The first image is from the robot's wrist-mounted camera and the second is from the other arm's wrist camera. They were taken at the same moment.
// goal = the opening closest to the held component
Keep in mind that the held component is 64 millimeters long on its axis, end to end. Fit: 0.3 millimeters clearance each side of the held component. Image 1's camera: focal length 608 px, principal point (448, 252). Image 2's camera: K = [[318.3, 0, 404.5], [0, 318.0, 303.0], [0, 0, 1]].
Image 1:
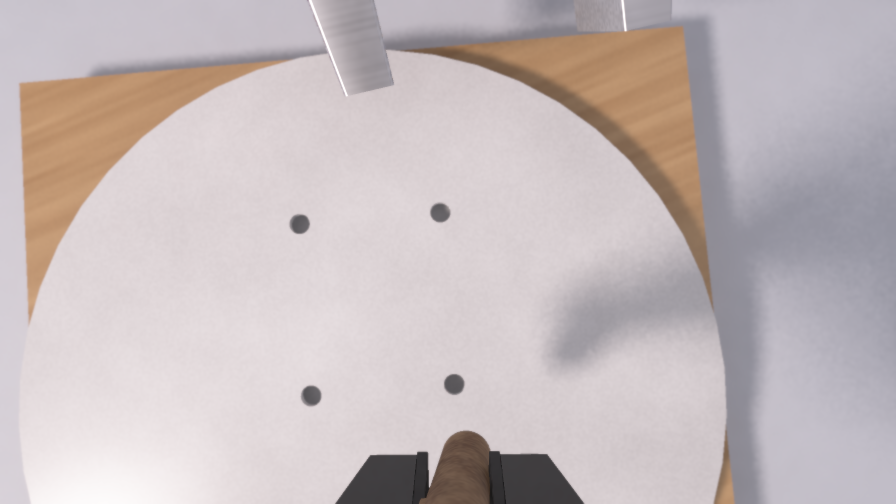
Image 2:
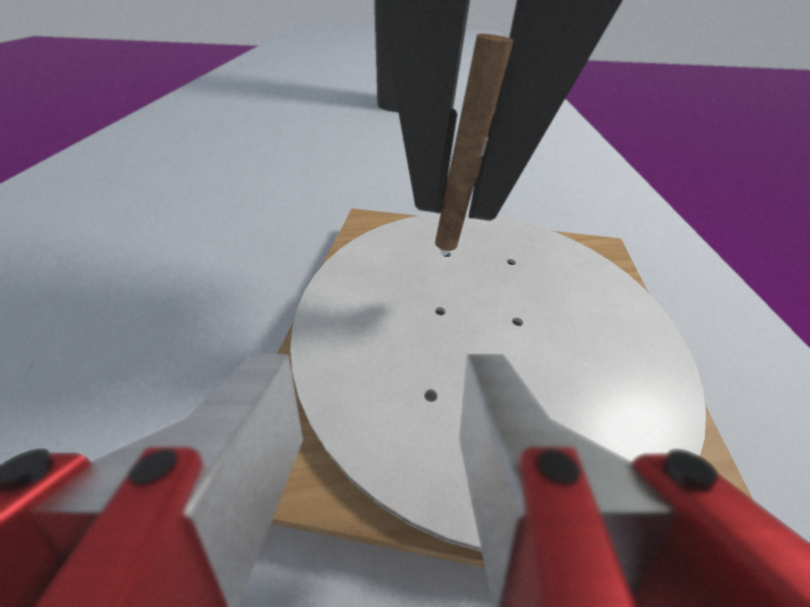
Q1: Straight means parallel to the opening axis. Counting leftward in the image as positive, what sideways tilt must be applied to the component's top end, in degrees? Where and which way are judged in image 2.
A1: 4°
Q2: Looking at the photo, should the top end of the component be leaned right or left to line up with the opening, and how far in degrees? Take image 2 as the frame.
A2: Left, 4°
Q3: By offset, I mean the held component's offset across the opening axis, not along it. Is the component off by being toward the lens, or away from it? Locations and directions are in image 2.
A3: Away from the lens, 7.7 mm.
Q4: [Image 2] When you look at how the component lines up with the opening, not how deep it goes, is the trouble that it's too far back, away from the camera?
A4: Yes
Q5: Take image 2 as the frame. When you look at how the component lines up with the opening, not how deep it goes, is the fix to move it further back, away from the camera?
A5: No
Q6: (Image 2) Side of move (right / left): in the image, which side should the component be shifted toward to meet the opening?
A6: Right
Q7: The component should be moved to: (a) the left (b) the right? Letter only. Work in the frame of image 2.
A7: b
